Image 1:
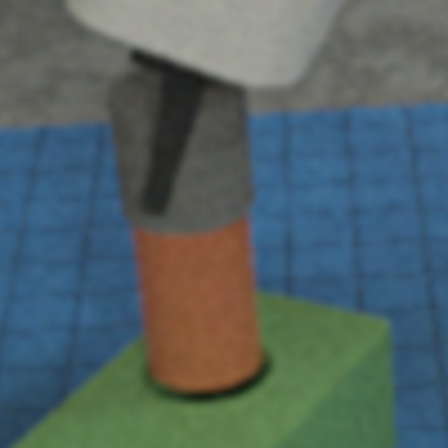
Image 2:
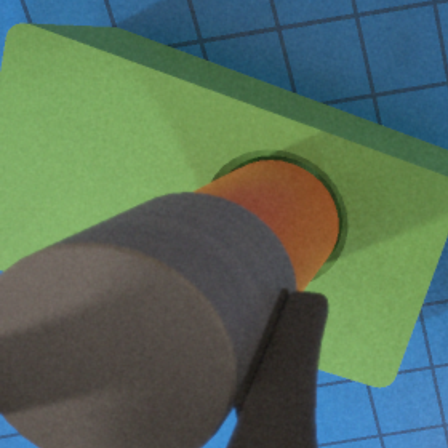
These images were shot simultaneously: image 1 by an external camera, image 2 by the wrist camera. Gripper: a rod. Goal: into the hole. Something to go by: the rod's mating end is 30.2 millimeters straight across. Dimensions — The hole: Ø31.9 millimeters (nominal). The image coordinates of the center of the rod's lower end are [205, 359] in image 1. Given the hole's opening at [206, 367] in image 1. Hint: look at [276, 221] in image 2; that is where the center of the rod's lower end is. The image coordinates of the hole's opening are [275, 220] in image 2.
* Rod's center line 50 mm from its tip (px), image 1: [187, 192]
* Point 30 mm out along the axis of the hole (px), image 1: [196, 269]
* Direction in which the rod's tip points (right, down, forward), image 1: [0.04, 0.85, 0.52]
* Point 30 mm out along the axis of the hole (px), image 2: [233, 257]
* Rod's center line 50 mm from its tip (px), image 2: [193, 291]
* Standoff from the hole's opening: 1.9 mm
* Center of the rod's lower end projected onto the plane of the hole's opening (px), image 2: [278, 219]
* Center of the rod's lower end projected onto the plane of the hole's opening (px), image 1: [206, 365]
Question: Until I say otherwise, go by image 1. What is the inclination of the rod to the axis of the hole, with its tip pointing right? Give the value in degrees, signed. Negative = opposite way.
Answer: 0.4
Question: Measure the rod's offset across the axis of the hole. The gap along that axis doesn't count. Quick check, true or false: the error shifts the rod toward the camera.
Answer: False
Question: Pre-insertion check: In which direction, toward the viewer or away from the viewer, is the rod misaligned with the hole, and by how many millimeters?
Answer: Away from the viewer, 0.7 mm
